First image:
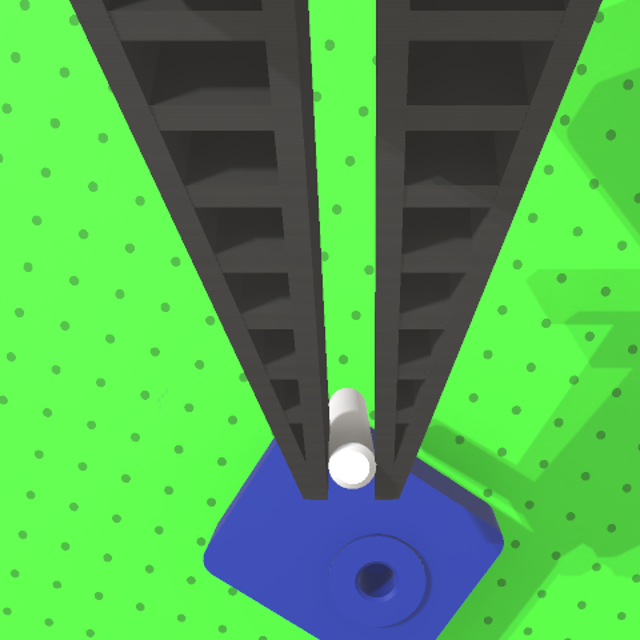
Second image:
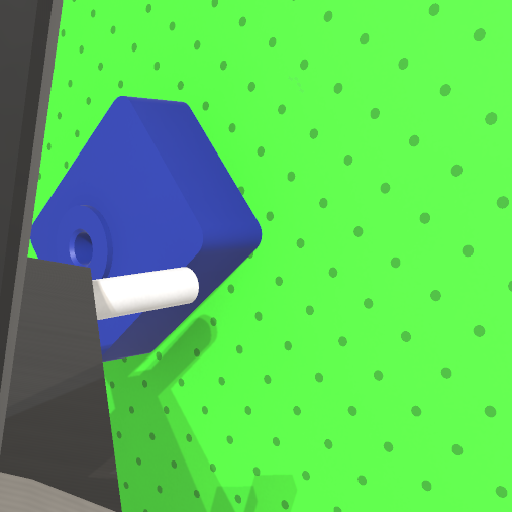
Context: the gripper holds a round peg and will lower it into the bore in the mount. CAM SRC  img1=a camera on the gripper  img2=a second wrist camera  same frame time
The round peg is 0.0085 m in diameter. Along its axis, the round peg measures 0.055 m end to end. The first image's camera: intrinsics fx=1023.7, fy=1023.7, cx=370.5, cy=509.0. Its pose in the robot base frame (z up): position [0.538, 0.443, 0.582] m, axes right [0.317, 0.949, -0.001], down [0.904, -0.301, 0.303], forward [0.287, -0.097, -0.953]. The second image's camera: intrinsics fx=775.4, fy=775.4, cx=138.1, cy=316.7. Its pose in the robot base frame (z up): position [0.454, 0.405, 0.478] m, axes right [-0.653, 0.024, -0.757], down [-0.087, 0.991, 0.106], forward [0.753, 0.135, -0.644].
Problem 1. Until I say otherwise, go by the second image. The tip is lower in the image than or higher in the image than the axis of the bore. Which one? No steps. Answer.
lower
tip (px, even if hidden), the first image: [347, 405]
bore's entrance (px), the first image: [377, 582]
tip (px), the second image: [189, 284]
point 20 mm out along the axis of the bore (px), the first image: [377, 615]
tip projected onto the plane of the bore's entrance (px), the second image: [193, 284]
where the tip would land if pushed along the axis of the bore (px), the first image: [347, 404]
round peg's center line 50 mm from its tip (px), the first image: [352, 460]
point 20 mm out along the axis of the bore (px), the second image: [18, 252]
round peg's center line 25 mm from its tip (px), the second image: [104, 298]
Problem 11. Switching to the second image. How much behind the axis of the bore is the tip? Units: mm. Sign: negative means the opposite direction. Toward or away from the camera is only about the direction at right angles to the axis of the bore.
-43.0
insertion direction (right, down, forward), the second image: [0.76, -0.11, 0.64]
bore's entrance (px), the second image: [80, 248]
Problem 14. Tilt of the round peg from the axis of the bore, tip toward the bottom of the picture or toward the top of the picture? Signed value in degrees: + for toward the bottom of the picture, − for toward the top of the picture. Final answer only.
-2.2
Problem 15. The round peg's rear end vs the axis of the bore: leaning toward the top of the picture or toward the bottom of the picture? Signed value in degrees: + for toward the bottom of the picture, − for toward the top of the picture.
2.2
